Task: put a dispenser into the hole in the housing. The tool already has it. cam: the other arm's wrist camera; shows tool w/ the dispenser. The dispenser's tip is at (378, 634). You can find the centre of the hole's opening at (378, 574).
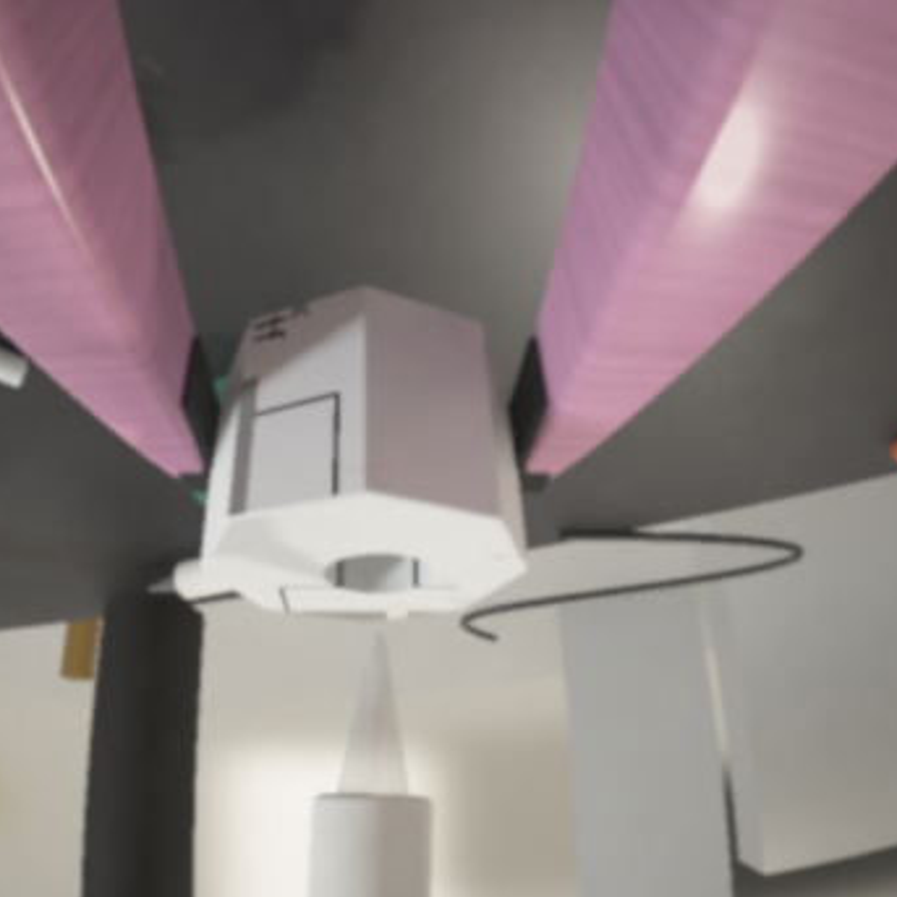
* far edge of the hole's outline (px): (378, 593)
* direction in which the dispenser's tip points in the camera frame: [0.04, -0.88, 0.47]
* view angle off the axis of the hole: 68.5 degrees
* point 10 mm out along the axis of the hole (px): (378, 634)
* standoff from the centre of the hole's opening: 0.69 cm
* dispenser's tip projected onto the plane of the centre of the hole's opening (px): (378, 596)
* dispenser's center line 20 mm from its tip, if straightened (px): (379, 751)
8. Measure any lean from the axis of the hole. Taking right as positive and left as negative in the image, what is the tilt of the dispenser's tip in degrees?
2.2°
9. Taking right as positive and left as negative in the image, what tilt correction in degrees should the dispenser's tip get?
-2.2°
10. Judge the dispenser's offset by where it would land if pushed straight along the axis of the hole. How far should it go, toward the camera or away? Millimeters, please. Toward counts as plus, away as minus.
+10.3 mm
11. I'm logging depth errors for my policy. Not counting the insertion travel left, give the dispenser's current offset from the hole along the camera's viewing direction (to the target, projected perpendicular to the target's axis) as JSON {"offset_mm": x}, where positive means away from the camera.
{"offset_mm": 10.3}
